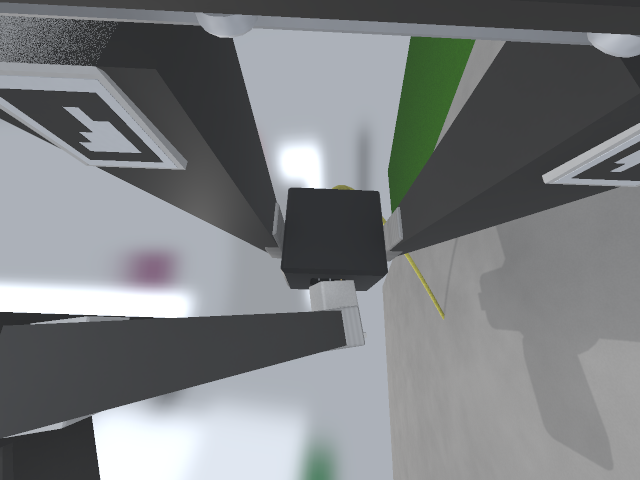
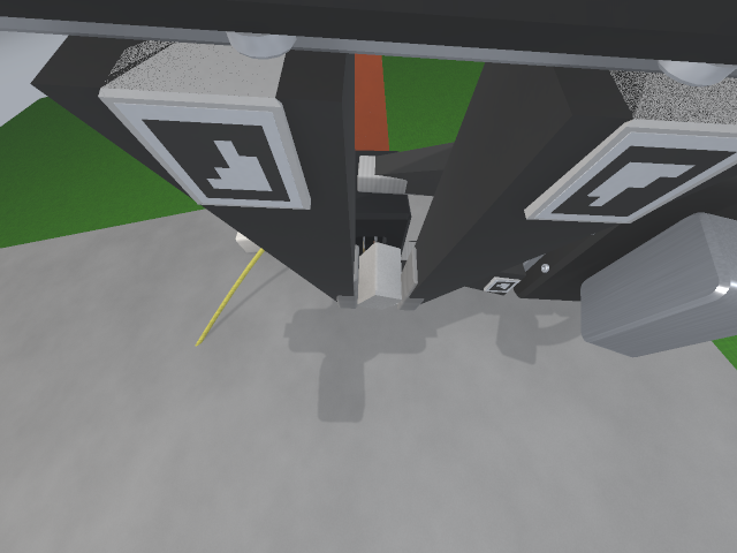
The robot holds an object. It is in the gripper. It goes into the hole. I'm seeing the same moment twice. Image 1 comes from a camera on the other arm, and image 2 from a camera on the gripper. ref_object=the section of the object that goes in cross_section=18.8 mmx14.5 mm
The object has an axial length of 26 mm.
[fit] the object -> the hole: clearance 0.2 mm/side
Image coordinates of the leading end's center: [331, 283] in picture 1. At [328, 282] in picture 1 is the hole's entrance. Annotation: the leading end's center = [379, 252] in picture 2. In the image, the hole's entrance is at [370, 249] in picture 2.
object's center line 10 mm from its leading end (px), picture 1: [334, 304]
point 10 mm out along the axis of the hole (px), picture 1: [328, 302]
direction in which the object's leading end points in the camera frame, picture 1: [-0.13, -0.93, 0.35]
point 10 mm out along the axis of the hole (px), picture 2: [371, 265]
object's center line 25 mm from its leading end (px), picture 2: [379, 300]
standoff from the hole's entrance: 1.7 mm
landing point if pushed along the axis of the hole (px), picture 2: [379, 250]
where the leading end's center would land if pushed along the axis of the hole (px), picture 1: [331, 280]
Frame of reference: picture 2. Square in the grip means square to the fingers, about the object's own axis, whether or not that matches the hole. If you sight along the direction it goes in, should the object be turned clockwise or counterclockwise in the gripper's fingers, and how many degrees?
Counterclockwise, 24 degrees
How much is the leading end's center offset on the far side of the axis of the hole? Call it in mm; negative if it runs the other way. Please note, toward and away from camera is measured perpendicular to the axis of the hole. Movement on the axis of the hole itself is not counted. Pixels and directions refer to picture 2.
+1.4
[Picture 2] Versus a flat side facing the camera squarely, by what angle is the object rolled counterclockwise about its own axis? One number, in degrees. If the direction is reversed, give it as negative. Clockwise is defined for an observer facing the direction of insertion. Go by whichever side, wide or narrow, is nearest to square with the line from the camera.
-29
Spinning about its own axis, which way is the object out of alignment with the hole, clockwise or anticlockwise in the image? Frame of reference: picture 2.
It's out clockwise.
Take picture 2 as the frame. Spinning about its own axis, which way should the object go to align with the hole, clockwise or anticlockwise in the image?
It should go anticlockwise.
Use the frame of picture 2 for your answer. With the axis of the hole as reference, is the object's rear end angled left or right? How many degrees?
left, 4 deg
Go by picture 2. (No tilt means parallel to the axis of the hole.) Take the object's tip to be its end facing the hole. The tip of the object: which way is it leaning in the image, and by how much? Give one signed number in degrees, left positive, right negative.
-4°
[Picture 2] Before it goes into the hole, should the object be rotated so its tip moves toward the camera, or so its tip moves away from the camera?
It should be rotated so its tip moves away from the camera.
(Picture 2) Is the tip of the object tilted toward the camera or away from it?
toward
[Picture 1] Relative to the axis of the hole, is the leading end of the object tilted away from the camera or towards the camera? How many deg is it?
towards, 4 deg
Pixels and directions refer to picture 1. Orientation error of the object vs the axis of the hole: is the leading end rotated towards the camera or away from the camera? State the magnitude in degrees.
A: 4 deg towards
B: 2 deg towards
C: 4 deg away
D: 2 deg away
A
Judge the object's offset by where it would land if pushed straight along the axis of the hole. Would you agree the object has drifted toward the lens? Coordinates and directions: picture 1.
Yes
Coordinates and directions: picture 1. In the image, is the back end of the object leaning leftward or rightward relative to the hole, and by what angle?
Rightward, 9°
